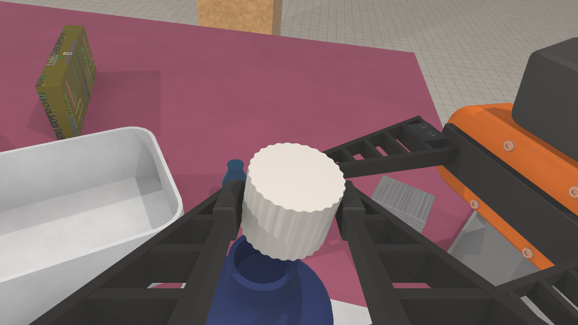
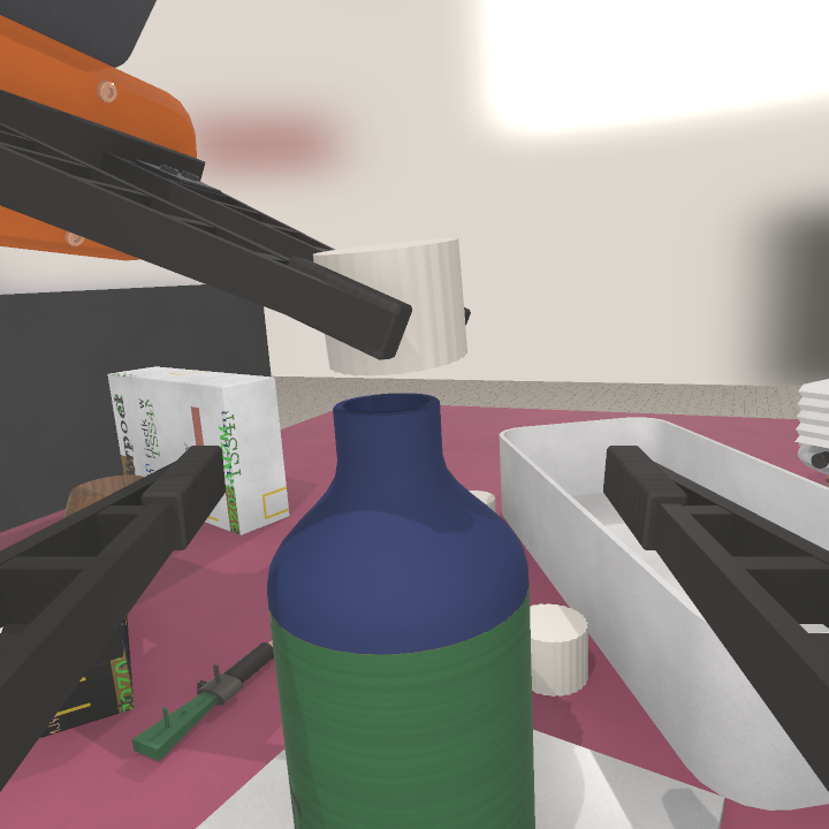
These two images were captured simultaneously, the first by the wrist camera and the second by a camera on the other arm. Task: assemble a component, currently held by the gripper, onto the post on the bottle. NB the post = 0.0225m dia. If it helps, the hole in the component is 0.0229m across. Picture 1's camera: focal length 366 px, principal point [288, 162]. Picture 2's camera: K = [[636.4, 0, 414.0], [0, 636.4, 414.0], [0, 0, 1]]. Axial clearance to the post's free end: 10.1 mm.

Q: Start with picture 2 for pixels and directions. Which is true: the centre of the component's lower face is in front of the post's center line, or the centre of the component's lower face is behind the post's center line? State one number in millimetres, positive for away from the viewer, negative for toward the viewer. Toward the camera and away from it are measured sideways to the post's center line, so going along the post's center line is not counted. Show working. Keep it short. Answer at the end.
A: Picture 2: leading end at [398, 357], post at [386, 402]
Picture 1: leading end at [283, 223], post at [263, 257]
Let g be the gap along the axis, d the offset away from picture 2's camera, and s the offset to the right in picture 2
s ≈ 3.1 mm
In picture 2 it looks 8.5 mm out along the axis: 0.98 g + 0.19 d = 8.5
In picture 1 it looks 5.6 mm across the axis (right is positive): -0.91 d - 0.41 s = 5.6
Solving: g = 10.1 mm, d = -7.6 mm
So: -7.6

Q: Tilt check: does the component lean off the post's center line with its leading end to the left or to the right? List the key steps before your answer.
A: Leading end at [398, 357]
20 mm back along its center line: [386, 252]
If it were straight, that would be at [391, 252]
The difference has a component of 5.0 px to the left
At about 5.34 px/mm, that's 5.0 / 5.34 = 0.9 mm
Its rear end leans asin(0.9 / 20) = 3° that way, so its leading end points to the right
So: right

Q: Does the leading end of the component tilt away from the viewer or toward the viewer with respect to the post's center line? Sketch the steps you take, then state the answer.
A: If it were straight, the component would be seen about 83° from end-on
It's seen about 78° from end-on
Its rear end leans 83 - 78 = 5° toward the viewer, so its leading end points away from the viewer
So: away
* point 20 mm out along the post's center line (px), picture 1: [266, 215]
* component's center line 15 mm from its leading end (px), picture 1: [293, 189]
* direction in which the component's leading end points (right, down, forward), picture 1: [-0.19, 0.74, 0.65]
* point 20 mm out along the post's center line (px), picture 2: [379, 306]
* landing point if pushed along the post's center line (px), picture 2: [401, 408]
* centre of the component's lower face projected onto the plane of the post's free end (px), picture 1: [281, 242]

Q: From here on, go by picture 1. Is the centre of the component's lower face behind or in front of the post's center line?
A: behind
